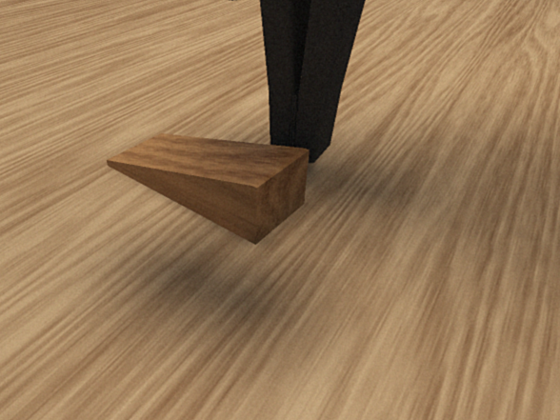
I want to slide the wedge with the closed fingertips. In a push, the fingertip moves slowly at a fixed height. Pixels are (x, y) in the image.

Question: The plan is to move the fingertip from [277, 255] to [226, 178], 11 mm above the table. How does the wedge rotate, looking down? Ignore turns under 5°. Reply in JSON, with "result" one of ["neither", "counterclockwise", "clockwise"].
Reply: {"result": "neither"}
